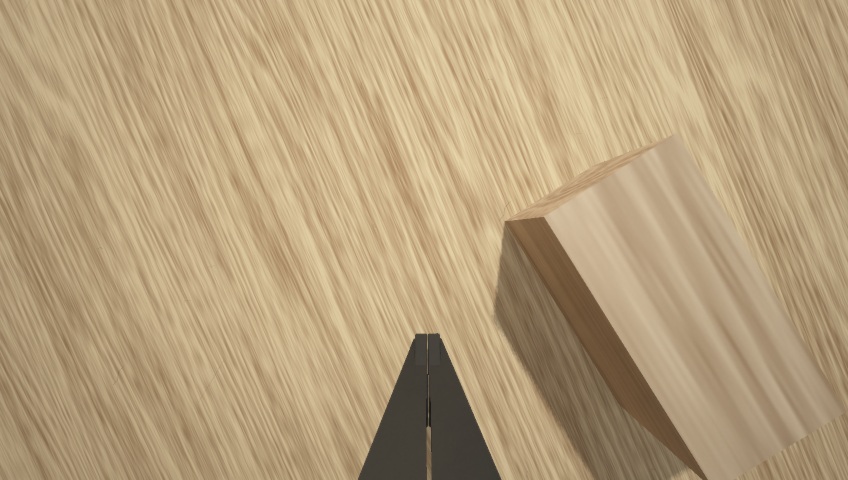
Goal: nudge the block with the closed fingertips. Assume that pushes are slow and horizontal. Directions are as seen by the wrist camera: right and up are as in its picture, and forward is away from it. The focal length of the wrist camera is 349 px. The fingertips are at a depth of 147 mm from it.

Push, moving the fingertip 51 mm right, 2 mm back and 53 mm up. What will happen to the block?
It slides, and turns clockwise by about 20° (seen from above).

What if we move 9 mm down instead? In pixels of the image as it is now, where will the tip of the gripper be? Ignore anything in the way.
(427, 368)

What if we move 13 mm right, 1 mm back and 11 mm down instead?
(457, 375)

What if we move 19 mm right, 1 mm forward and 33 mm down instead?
(471, 425)

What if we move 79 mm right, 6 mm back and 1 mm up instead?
(623, 350)

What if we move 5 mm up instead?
(427, 335)

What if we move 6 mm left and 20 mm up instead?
(413, 300)
